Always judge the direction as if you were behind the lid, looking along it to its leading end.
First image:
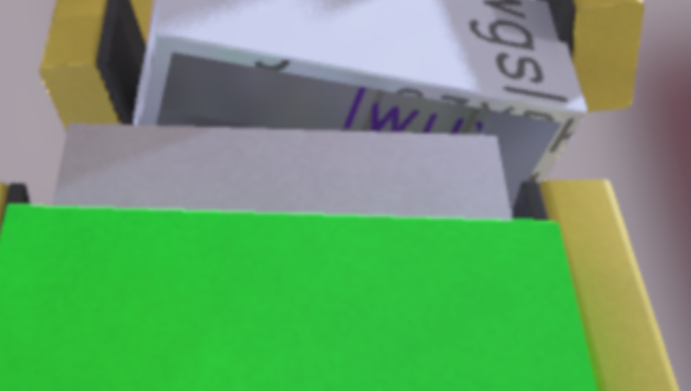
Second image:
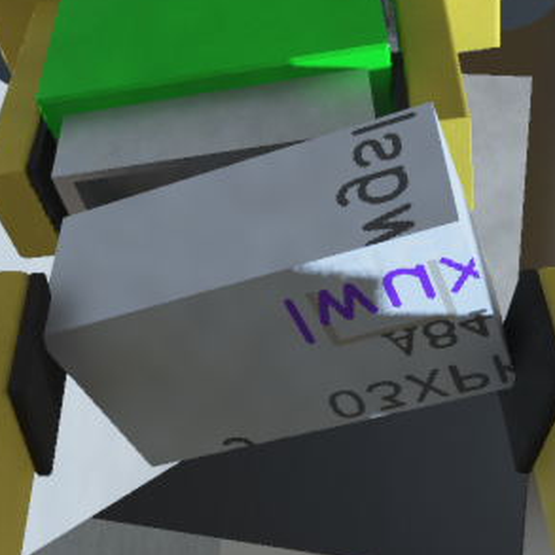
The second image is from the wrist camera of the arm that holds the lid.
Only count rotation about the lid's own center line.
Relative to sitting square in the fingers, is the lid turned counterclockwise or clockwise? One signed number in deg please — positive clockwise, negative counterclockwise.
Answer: -23

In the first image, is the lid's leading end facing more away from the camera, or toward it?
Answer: toward
